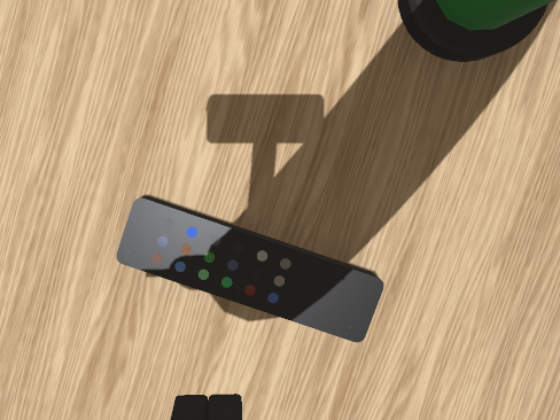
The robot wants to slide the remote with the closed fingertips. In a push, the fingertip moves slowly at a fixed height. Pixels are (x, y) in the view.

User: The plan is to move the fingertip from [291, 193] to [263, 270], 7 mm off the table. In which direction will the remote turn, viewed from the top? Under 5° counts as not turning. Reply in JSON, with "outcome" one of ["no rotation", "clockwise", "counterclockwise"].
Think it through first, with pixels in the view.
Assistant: In the view, it goes mostly down.
The center of mass is at [249, 267].
The push's line passes right of the center of mass.
Pushing down, right of the center of mass, turns it clockwise.
Answer: {"outcome": "clockwise"}
